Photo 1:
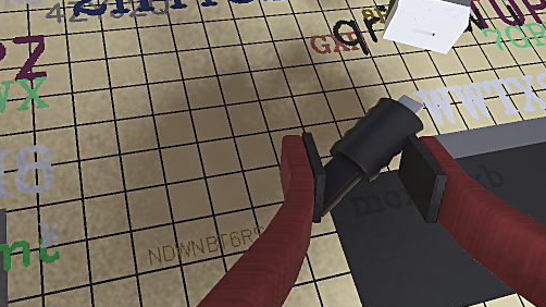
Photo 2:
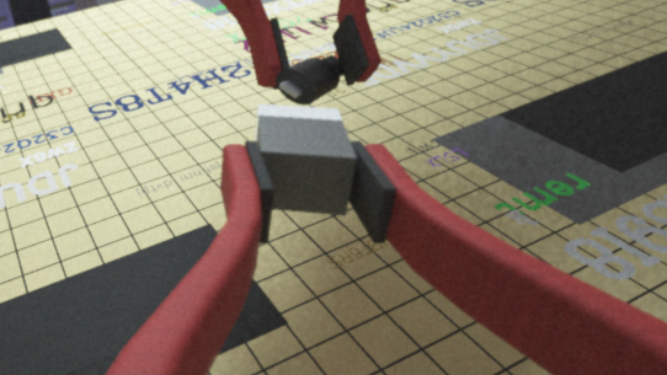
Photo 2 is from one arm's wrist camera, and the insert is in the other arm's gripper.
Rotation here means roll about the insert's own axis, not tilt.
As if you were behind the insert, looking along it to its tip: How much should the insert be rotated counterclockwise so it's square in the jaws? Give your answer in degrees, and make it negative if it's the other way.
-25
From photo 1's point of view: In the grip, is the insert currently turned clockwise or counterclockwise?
counterclockwise
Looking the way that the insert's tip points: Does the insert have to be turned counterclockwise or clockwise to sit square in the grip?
clockwise
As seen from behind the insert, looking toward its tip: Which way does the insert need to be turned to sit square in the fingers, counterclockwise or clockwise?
clockwise
